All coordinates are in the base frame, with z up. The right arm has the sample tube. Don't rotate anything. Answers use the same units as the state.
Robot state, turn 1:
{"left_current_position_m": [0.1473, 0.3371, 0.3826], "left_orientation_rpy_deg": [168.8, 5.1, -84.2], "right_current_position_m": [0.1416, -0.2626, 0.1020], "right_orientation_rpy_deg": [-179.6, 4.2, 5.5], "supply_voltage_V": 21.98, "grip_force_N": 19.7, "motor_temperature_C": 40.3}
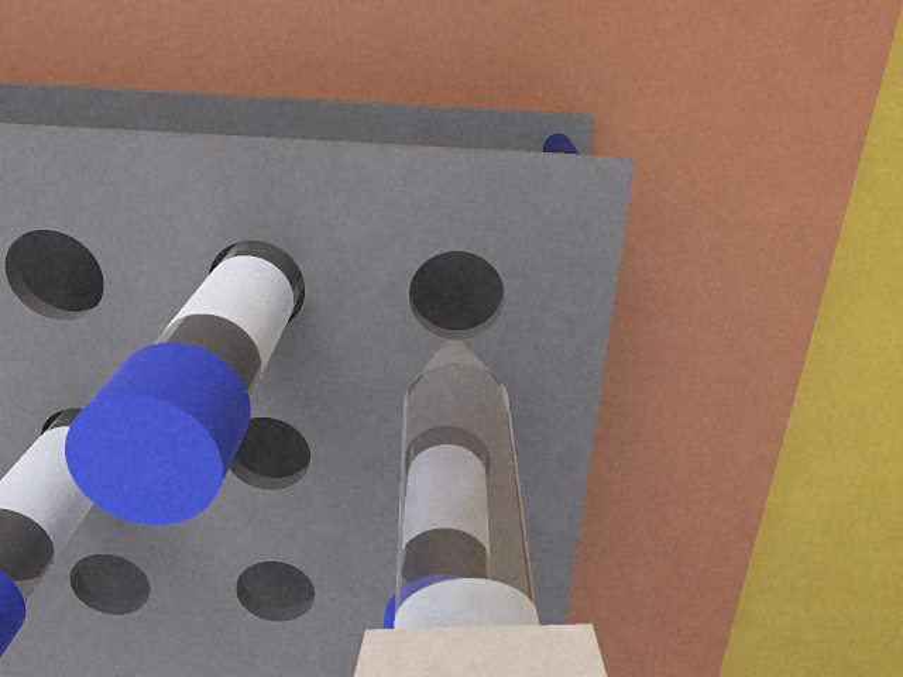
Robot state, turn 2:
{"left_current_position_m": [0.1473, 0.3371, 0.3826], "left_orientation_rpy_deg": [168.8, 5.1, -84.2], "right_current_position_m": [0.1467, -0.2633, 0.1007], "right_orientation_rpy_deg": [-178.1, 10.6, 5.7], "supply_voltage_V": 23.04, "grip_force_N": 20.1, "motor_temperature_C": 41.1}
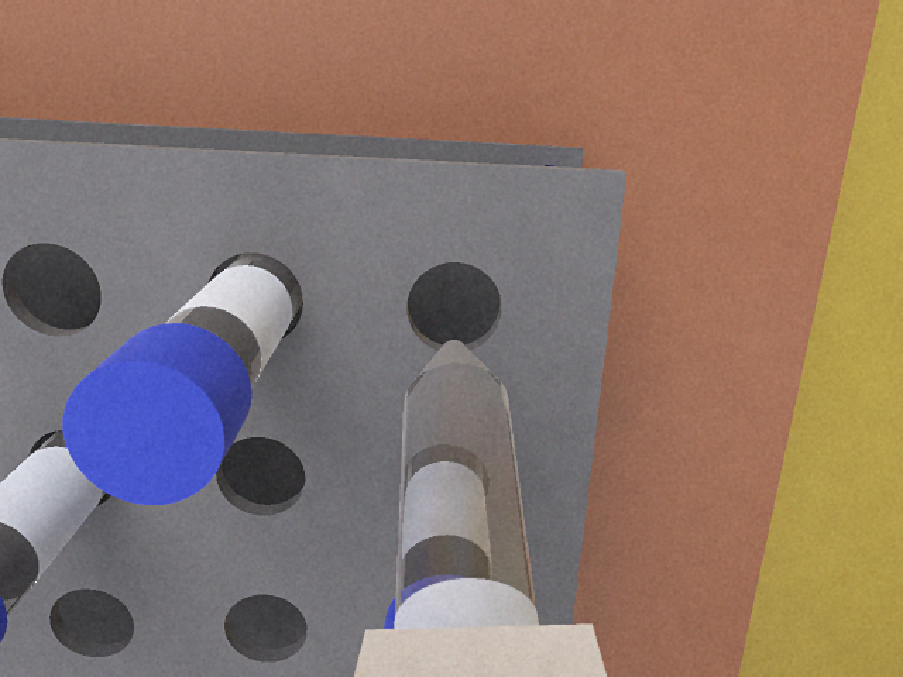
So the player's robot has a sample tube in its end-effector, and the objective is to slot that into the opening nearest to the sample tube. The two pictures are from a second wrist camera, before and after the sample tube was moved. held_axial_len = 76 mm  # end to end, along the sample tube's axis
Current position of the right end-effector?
[0.1467, -0.2633, 0.1007]
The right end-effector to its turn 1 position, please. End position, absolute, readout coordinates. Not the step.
[0.1416, -0.2626, 0.1020]
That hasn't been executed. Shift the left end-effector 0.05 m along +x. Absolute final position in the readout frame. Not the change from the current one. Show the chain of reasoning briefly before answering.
Now at [0.1473, 0.3371, 0.3826]
Move by [0.0500, 0.0000, 0.0000]
x: 0.1473 + 0.0500 = 0.1973
y: 0.3371 + 0.0000 = 0.3371
z: 0.3826 + 0.0000 = 0.3826
=> [0.1973, 0.3371, 0.3826]
